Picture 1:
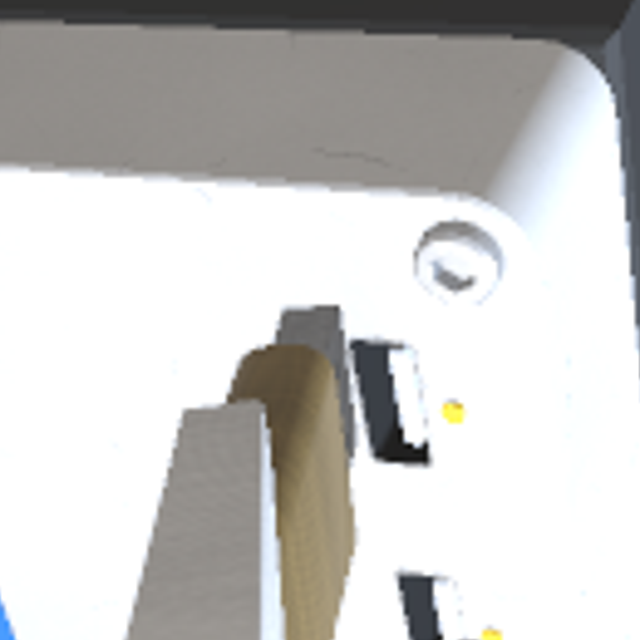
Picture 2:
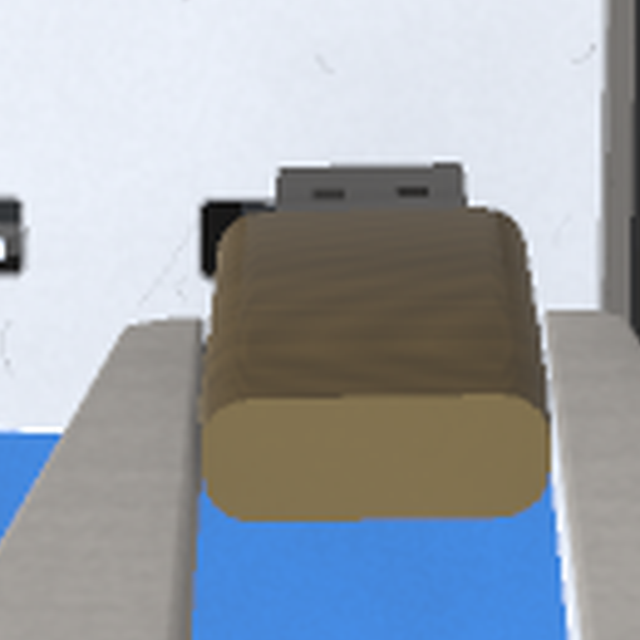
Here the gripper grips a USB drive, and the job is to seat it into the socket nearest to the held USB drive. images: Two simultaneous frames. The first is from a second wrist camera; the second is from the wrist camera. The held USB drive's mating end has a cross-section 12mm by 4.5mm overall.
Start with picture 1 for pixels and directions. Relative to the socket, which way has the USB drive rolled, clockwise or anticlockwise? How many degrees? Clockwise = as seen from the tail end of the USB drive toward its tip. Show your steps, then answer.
Across its tip, its midline runs from [292, 375] to [349, 372]
Matched to the socket, that would run from [292, 375] to [349, 372]
So it's rolled about 0°
Answer: 0 deg

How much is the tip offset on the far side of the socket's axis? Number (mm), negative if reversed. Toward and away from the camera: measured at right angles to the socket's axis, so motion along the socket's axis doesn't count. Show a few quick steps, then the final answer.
Picture 1: tip at [321, 374], socket at [391, 404]
Picture 2: tip at [370, 196], socket at [294, 241]
Let g be the gap along the axis, d the offset away from picture 1's camera, and s the offset to the right in picture 1
s ≈ -6.0 mm
In picture 1 it looks 0.5 mm out along the axis: 0.72 g + 0.7 d + 0.02 s = 0.5
In picture 2 it looks -0.4 mm across the axis (down is positive): -0.85 d + 0.53 s = -0.4
Solving: g = 4.0 mm, d = -3.3 mm
Answer: -3.3

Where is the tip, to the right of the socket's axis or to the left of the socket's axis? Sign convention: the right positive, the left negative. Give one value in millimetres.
-6.0

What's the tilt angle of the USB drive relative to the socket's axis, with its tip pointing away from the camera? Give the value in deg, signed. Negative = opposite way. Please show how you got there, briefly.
If it were straight, the USB drive would be seen about 46° from end-on
It's seen about 30° from end-on
Its tail end leans 46 - 30 = 16° nearer to the camera, so its tip points further from the camera
Answer: +16

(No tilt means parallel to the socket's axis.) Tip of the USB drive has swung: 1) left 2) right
1

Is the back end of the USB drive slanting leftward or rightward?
It slants rightward.

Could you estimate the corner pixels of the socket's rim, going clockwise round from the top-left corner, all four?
[348, 338], [409, 344], [431, 467], [373, 460]

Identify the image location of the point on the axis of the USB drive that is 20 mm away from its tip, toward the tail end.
[281, 511]

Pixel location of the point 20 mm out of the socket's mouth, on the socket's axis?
[298, 574]

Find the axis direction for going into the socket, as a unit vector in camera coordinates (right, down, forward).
[0.41, -0.71, 0.57]

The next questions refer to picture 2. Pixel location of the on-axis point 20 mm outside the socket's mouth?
[227, 274]

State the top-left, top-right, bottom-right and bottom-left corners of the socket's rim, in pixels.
[202, 202], [387, 204], [387, 281], [202, 278]

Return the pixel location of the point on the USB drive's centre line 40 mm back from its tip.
[375, 456]

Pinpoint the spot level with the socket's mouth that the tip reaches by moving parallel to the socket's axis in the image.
[381, 191]

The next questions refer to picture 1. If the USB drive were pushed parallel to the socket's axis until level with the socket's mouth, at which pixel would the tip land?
[339, 342]

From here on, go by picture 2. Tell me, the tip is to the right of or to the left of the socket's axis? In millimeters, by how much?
right, 5.9 mm
